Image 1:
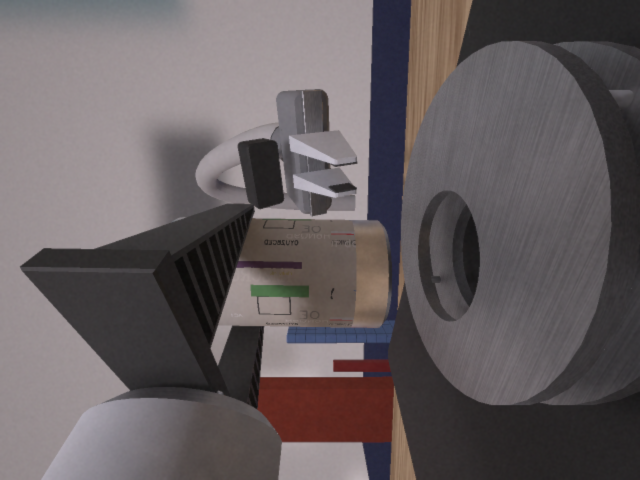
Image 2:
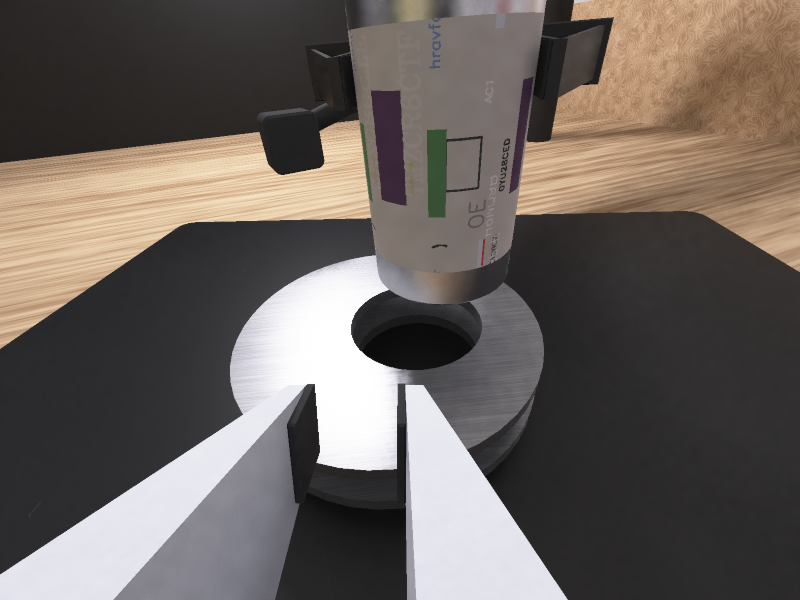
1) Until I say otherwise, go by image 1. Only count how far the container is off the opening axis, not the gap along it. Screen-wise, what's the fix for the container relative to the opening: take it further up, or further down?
Take it further up on the screen.
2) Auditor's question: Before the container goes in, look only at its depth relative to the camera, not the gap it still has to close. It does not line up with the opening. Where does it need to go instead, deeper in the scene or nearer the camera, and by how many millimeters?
Nearer the camera, 7.9 mm
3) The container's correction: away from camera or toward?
Toward the camera.
